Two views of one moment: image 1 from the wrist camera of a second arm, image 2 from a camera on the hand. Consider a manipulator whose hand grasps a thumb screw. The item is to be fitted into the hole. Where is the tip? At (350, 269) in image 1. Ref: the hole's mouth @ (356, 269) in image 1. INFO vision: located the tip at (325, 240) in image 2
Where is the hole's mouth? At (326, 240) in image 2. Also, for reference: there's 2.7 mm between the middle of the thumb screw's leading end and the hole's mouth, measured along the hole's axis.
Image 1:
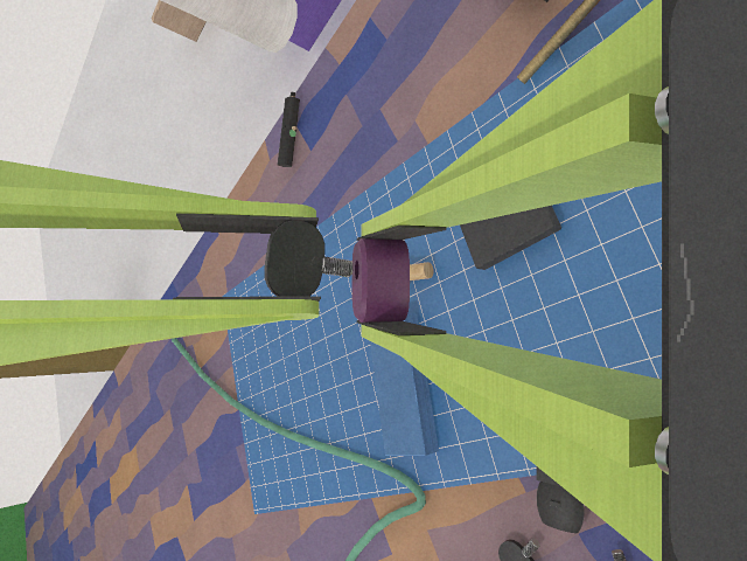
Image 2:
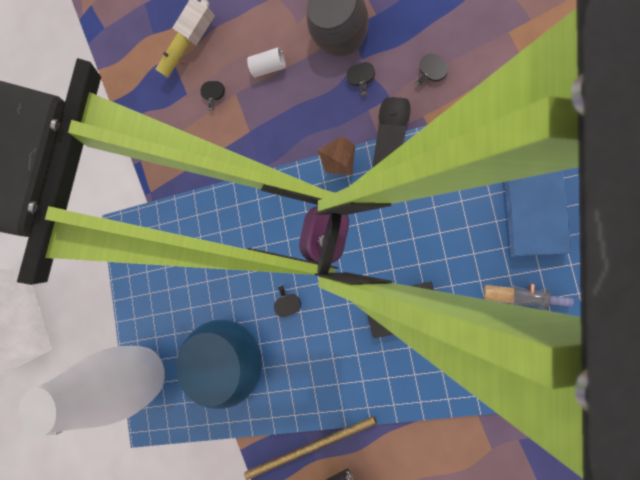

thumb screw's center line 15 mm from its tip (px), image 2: (327, 243)
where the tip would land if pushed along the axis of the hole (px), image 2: (323, 240)
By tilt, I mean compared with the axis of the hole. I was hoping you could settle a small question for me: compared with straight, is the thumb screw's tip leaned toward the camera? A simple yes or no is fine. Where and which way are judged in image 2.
No
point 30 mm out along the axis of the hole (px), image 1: (266, 269)
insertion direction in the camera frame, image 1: [0.97, 0.00, 0.24]
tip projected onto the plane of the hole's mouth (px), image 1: (357, 269)
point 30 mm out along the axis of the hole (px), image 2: (350, 240)
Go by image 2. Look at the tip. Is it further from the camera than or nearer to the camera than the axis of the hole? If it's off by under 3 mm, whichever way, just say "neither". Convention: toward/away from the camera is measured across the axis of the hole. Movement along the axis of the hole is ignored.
neither
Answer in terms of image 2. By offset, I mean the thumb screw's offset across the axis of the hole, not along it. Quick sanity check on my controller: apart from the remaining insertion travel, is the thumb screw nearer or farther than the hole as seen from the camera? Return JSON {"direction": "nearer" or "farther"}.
{"direction": "nearer"}
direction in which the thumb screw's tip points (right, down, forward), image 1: [0.89, 0.13, 0.43]
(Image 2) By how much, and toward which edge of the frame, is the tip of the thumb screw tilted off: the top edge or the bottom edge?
5° toward the top edge
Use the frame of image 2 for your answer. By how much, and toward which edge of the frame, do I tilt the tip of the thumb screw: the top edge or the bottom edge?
5° toward the bottom edge
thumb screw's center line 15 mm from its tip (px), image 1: (307, 262)
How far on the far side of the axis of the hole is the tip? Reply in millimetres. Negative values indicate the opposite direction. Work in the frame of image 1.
-1.8
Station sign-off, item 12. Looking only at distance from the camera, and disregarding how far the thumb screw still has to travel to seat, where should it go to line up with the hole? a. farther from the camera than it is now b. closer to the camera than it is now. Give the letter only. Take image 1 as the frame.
a
